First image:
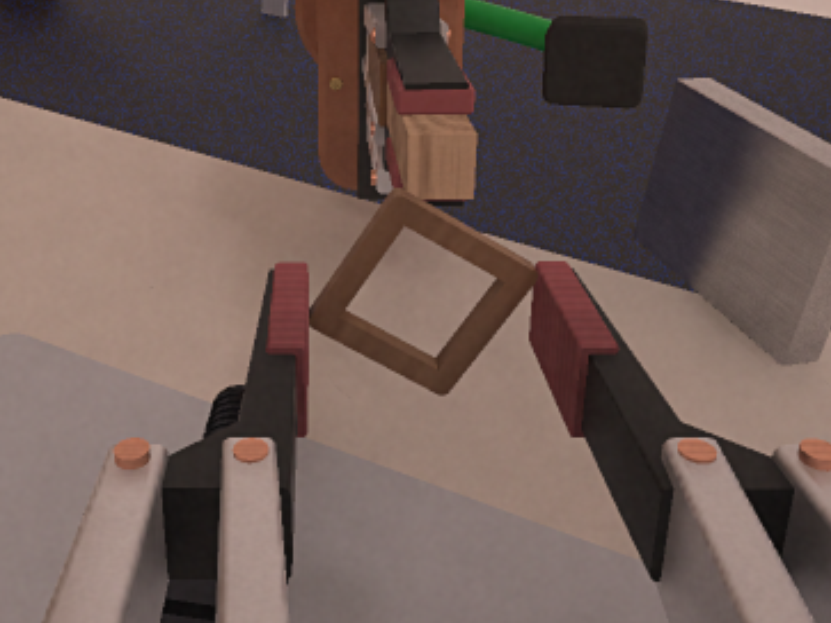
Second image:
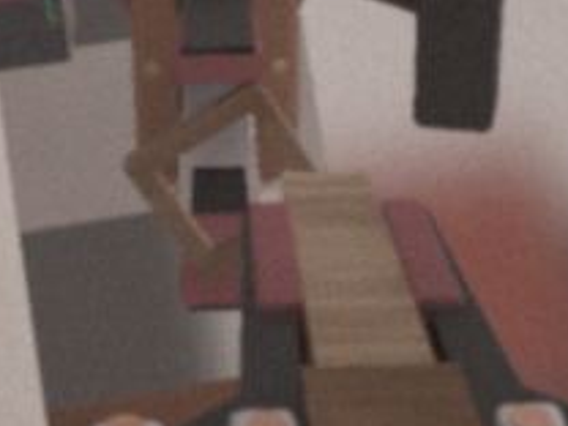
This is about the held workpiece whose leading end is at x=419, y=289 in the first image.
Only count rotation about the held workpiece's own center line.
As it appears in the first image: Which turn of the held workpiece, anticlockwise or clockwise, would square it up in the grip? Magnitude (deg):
32 degrees anticlockwise
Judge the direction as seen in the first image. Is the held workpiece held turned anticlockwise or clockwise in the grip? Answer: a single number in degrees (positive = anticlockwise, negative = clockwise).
-32
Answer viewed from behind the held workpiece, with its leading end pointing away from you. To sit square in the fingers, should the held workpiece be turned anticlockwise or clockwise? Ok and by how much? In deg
32 degrees anticlockwise
